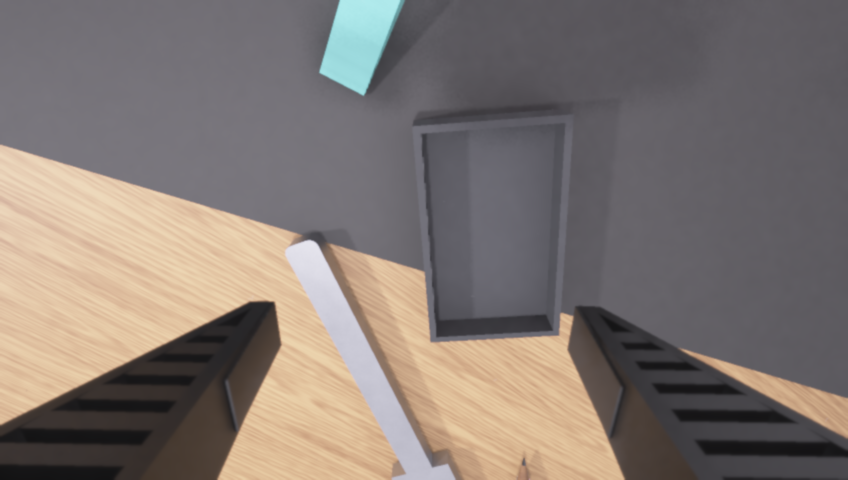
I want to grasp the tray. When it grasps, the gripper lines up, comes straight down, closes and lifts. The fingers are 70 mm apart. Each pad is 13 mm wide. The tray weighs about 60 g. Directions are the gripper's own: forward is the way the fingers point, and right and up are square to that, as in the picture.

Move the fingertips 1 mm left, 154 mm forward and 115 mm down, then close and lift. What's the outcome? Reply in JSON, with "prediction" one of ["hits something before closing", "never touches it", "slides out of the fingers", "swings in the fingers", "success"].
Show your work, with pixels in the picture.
Open fingertips: [371, 331] and [474, 332]
Their height above the table: 9 mm
Way in: a finger hits the tray at [476, 339].
Answer: {"prediction": "hits something before closing"}

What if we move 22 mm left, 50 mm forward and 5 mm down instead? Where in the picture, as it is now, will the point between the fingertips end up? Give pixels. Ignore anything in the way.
[362, 254]

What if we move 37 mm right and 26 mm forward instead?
[548, 275]

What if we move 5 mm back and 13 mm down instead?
[423, 382]

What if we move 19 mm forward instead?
[425, 286]

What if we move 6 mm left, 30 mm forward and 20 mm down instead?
[407, 322]

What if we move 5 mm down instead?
[424, 341]

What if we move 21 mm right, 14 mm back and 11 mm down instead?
[517, 404]
